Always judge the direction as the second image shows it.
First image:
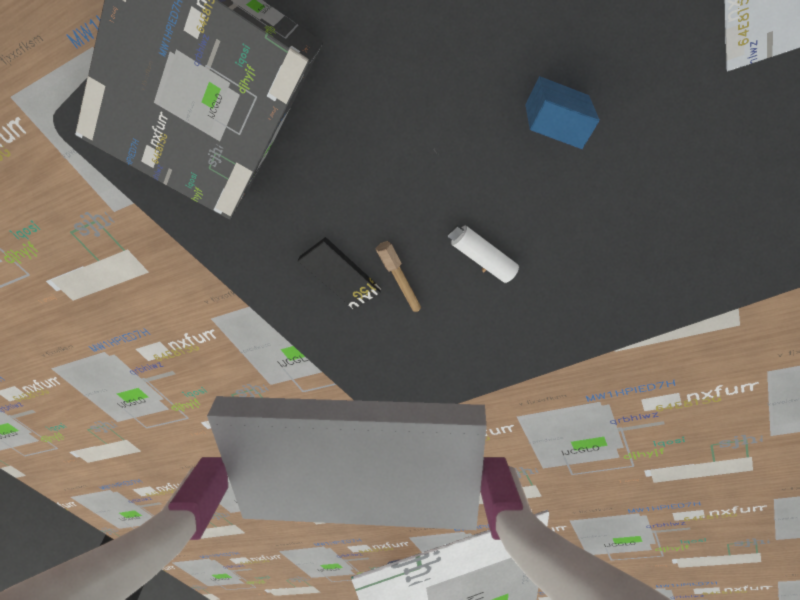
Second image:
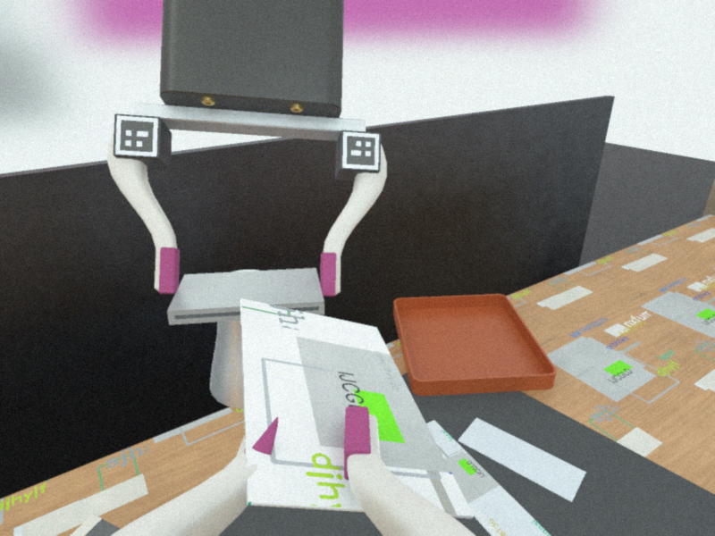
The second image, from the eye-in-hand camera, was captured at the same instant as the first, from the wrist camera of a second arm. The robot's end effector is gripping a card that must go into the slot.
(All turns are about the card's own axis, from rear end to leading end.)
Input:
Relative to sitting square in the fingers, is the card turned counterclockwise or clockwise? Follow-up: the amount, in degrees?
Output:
Clockwise, 21°
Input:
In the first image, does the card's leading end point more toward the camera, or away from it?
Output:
Toward
